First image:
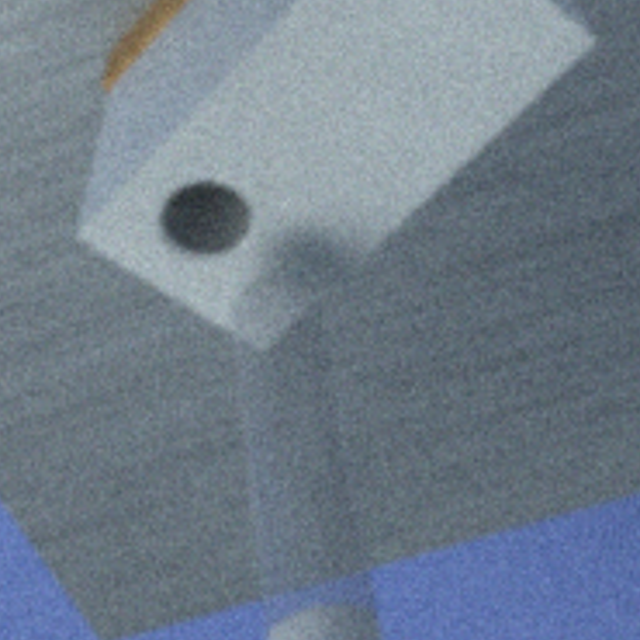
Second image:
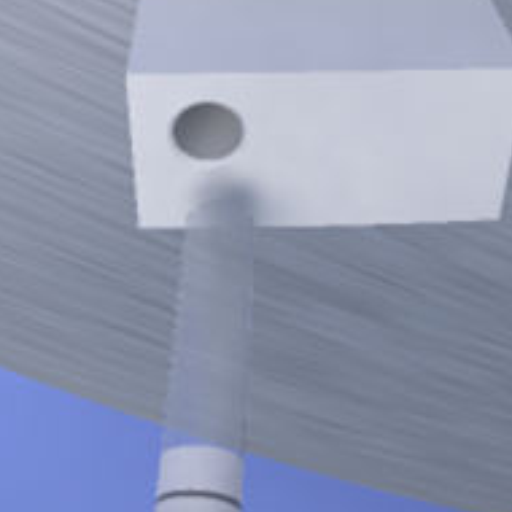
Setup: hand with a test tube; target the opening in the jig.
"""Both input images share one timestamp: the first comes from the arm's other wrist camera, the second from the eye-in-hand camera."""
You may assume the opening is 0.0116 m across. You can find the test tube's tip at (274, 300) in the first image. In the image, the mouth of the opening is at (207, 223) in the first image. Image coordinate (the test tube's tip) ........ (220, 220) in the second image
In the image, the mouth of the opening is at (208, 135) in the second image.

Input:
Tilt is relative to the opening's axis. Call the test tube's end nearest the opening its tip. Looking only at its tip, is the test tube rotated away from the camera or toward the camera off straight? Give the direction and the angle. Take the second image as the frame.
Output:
Toward the camera, 11.1°
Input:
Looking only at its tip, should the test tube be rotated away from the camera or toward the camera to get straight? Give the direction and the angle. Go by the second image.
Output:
Away from the camera, 11.1°
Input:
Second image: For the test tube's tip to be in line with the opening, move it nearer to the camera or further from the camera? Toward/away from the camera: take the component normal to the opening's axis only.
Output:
Nearer
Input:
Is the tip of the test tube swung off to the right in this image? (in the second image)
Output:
Yes.
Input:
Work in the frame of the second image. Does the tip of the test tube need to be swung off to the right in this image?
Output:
No.
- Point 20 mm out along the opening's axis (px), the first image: (198, 328)
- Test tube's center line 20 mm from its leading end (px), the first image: (295, 439)
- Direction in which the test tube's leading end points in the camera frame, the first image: [-0.17, -0.61, 0.78]
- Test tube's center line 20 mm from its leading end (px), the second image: (212, 326)
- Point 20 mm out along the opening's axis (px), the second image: (205, 215)
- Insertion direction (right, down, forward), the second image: [0.03, -0.49, 0.87]
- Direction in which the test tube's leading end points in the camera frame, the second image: [0.07, -0.65, 0.76]
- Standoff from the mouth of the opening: 9.6 mm
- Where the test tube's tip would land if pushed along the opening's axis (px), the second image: (220, 183)
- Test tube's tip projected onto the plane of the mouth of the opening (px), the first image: (274, 252)
